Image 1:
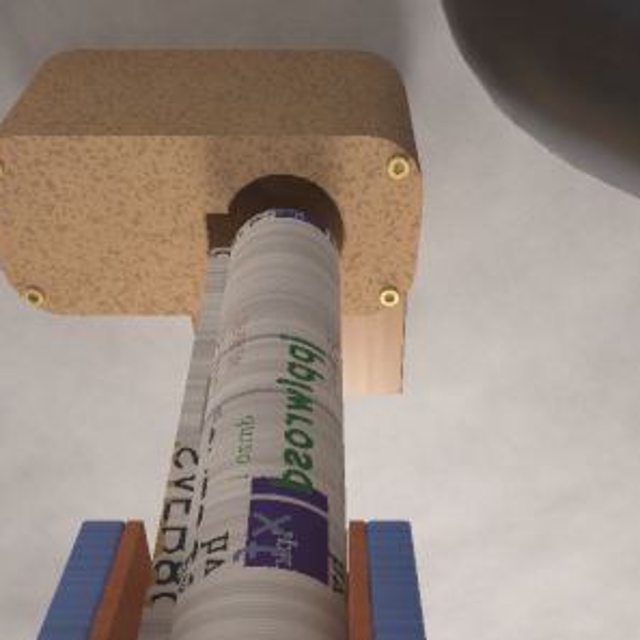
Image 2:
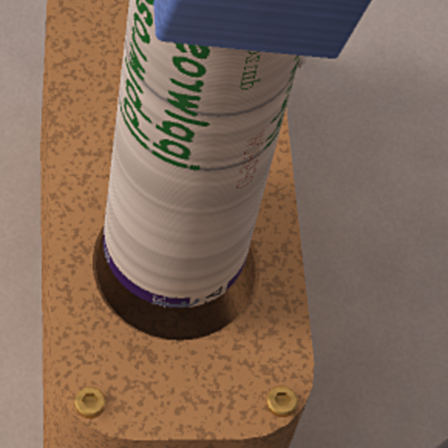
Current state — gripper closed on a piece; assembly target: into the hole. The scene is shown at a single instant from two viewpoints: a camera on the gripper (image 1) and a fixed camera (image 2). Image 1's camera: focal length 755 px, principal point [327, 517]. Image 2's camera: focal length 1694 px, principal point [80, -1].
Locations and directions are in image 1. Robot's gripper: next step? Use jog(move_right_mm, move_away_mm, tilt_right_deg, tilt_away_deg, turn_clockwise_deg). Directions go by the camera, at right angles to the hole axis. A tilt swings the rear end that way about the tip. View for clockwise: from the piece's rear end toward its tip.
jog(-0.6, -0.8, 0, 0, 0)
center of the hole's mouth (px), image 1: [284, 235]
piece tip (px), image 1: [285, 261]
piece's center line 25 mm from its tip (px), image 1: [280, 335]
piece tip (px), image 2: [175, 241]
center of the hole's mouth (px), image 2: [176, 264]
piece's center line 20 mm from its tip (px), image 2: [187, 174]
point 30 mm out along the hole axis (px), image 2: [194, 166]
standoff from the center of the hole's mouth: 8.7 mm
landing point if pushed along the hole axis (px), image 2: [170, 267]
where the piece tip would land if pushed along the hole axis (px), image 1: [286, 239]
